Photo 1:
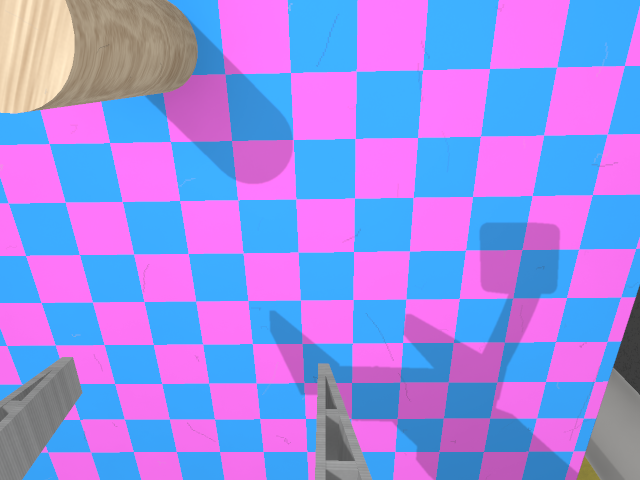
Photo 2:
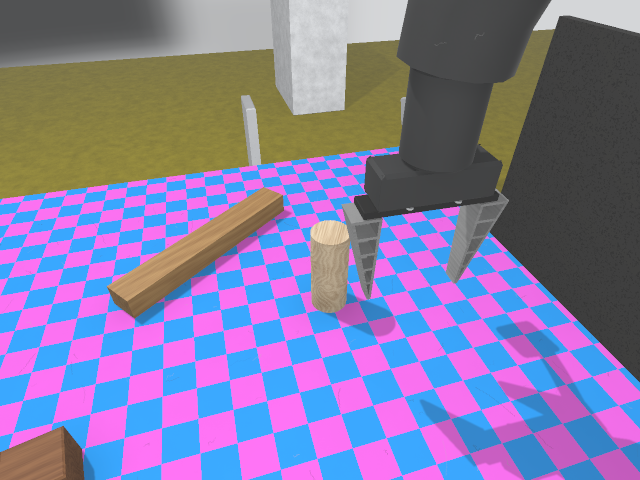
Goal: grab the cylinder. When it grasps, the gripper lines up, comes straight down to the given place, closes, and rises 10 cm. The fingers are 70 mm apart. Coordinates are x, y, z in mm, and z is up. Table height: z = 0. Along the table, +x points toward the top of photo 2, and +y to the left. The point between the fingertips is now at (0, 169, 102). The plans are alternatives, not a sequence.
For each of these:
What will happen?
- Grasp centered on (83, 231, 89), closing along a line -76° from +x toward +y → It's held firmly, and lifts cleanly.
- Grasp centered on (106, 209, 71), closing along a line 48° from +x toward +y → The fingers miss it, and close on air.
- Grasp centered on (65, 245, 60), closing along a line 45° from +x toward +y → It slips out as the fingers close.
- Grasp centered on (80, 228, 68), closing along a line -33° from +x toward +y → It's held firmly, and lifts cleanly.
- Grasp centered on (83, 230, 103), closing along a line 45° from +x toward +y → The fingers miss it, and close on air.
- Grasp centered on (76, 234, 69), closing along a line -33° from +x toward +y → It's held firmly, and lifts cleanly.
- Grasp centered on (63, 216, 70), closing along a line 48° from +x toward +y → A finger hits the cylinder on the way in.
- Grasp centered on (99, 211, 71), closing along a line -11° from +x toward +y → A finger hits the cylinder on the way in.
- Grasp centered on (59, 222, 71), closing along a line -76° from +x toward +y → It slips out as the fingers close.
